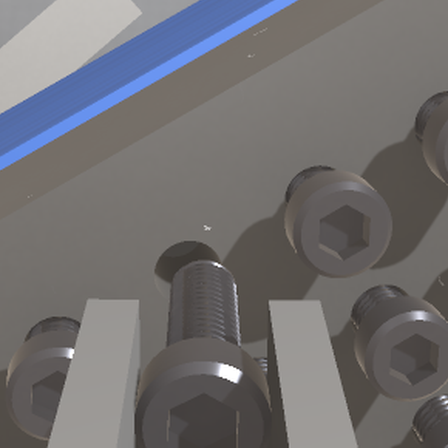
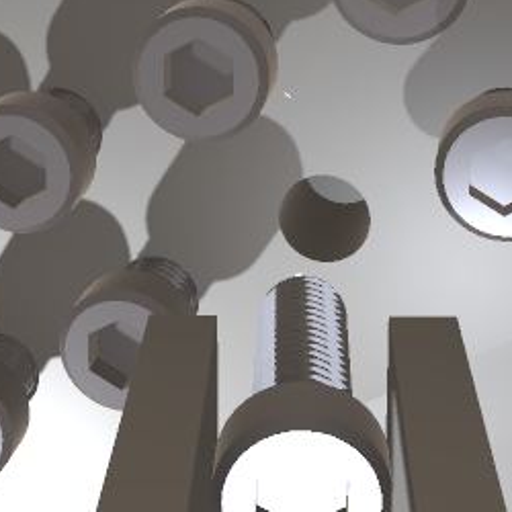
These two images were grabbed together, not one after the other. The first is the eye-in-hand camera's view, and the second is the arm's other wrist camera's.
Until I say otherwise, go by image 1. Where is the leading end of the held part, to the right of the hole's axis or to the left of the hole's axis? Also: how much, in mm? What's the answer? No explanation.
0.9 mm right
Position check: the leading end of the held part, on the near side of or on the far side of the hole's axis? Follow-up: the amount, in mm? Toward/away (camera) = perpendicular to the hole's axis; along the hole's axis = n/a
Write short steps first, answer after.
Image 1: tip at (203, 289), hole at (188, 273)
Image 2: tip at (303, 315), hole at (324, 218)
Let g be the gap along the axis, d the offset away from image 1's camera, and s the offset to the right in image 1
s ≈ 0.9 mm
In image 1 it looks 1.8 mm out along the axis: 0.41 g + 0.91 d - 0.01 s = 1.8
In image 2 it looks 6.5 mm out along the axis: 0.38 g - 0.76 d + 0.53 s = 6.5
Solving: g = 10.4 mm, d = -2.7 mm
=> 2.7 mm to the near side
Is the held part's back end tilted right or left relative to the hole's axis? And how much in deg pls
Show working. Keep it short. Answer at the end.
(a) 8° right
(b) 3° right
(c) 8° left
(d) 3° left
Tip at (203, 289)
20 mm back along its center line: (203, 412)
If it were straight, that would be at (244, 409)
The difference has a component of 39.8 px left
At about 14.59 px/mm, that's 39.8 / 14.59 = 2.7 mm
Its back end leans asin(2.7 / 20) = 8° that way, so its tip points right
=> c
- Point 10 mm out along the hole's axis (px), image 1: (202, 317)
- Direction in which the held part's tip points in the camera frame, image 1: [0.00, -0.22, 0.98]
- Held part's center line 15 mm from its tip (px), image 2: (302, 430)
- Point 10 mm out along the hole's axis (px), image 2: (305, 272)
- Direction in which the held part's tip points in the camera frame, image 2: [0.00, -0.22, 0.98]
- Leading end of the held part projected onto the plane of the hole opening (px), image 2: (323, 255)
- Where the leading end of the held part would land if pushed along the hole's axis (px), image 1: (189, 246)
